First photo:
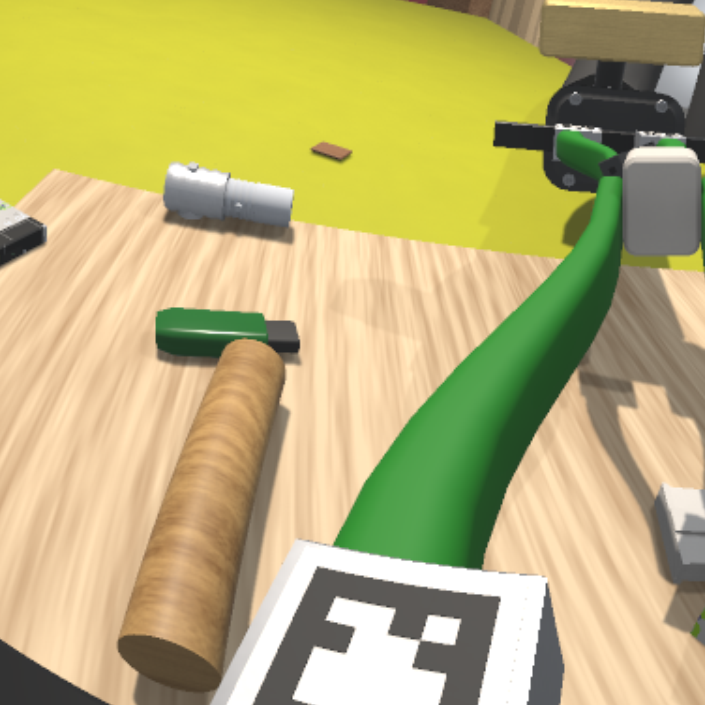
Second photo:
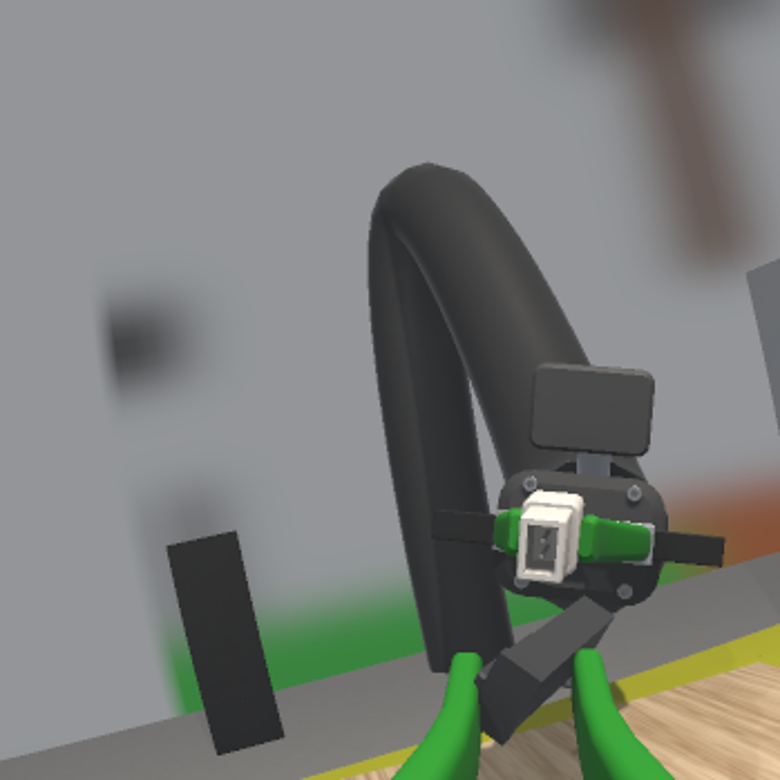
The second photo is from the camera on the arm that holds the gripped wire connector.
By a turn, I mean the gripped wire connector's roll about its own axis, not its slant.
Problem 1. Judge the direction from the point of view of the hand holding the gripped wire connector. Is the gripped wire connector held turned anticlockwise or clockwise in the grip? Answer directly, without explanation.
clockwise
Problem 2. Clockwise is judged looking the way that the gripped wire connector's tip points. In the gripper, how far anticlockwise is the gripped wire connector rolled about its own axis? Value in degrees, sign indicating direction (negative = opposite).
-30
